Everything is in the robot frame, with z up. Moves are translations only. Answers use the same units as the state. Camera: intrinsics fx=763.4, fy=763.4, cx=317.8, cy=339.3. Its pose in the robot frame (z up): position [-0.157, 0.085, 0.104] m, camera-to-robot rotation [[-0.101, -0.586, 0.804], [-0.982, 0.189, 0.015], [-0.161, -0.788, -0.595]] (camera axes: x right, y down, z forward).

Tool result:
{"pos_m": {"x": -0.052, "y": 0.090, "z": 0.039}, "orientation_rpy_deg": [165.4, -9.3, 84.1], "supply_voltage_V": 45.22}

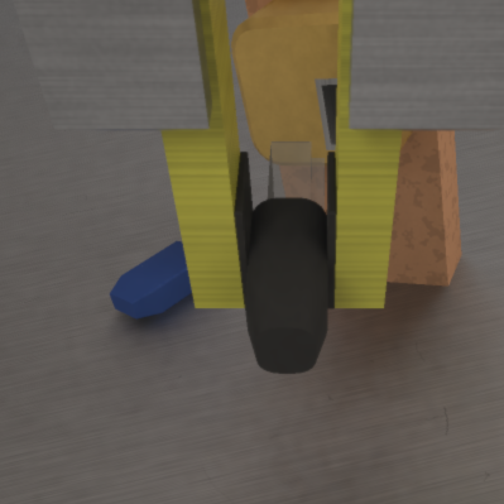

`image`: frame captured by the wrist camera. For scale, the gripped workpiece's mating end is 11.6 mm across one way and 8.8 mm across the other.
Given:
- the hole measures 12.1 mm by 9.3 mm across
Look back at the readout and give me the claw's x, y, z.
{"x": -0.052, "y": 0.090, "z": 0.039}
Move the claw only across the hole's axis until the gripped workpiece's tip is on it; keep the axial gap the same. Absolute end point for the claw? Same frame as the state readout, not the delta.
{"x": -0.052, "y": 0.090, "z": 0.038}
